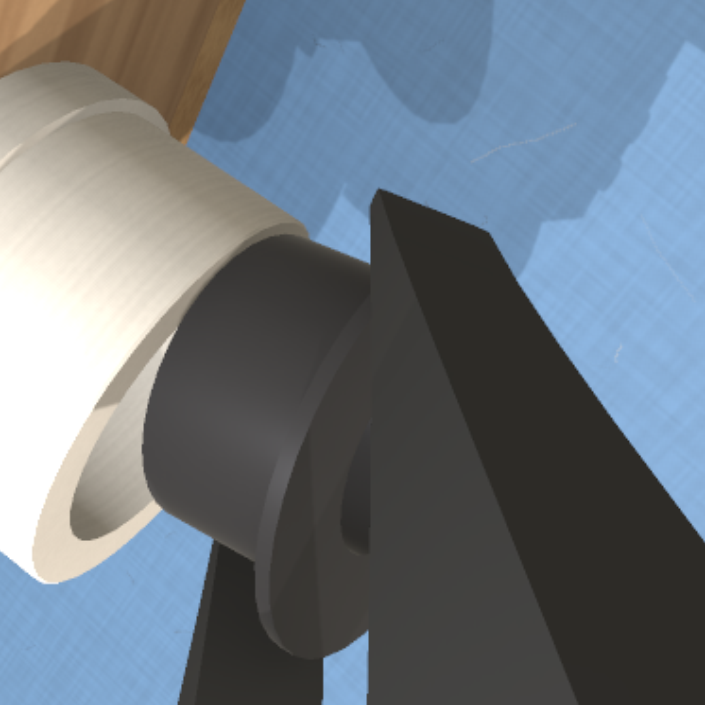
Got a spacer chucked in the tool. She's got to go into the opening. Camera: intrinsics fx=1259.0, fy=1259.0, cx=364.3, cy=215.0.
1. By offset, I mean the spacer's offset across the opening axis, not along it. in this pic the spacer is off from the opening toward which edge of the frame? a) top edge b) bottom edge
a
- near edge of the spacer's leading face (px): [176, 330]
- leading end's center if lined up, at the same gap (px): [220, 428]
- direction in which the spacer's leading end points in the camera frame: [-0.83, -0.31, 0.46]
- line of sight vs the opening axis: 74°
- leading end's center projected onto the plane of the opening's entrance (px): [208, 350]
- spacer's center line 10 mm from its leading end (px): [307, 406]
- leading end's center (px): [246, 377]
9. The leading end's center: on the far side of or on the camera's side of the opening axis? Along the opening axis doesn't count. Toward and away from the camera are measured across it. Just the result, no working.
camera's side
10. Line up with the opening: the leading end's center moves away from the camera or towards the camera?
away
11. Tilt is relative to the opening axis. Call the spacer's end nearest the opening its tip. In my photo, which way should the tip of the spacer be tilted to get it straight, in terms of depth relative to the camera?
Toward the camera
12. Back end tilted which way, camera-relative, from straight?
Toward the camera.
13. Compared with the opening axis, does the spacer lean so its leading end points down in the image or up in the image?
down
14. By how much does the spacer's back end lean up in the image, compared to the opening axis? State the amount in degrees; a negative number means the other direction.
8
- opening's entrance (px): [183, 402]
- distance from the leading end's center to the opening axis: 9.0 mm
